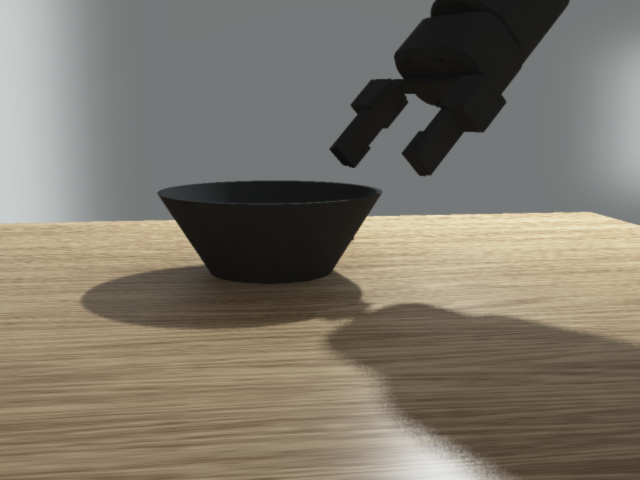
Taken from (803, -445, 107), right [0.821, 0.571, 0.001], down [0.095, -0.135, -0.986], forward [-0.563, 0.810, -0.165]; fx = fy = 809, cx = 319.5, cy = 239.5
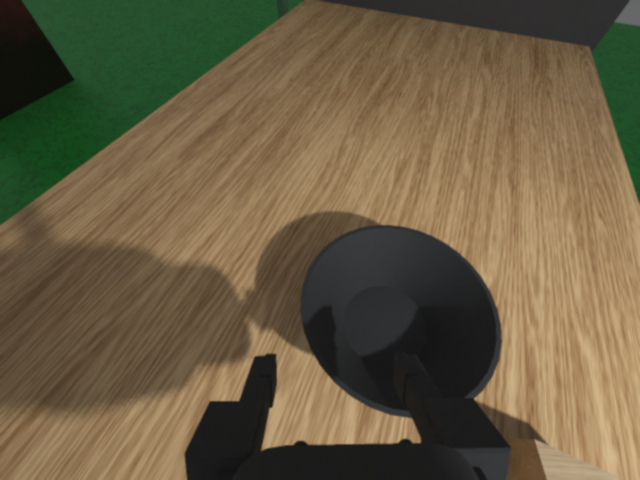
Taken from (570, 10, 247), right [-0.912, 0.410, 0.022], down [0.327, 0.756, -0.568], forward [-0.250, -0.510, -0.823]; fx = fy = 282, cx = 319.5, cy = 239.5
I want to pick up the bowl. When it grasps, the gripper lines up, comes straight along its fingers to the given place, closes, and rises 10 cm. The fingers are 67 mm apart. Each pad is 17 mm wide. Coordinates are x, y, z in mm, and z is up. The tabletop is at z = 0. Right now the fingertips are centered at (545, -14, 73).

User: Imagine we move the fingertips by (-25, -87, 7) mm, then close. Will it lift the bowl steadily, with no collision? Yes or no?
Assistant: No

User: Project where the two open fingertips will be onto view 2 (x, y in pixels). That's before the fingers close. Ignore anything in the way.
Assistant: (268, 233) and (360, 233)
